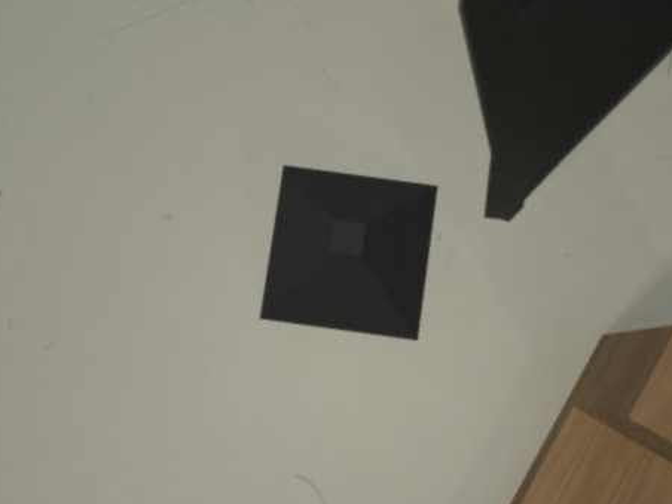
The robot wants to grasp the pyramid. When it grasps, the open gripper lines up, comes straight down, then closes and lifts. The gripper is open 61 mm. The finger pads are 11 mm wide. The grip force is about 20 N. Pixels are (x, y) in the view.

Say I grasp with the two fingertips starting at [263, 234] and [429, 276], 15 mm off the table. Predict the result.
It slips out of the fingers as they lift.
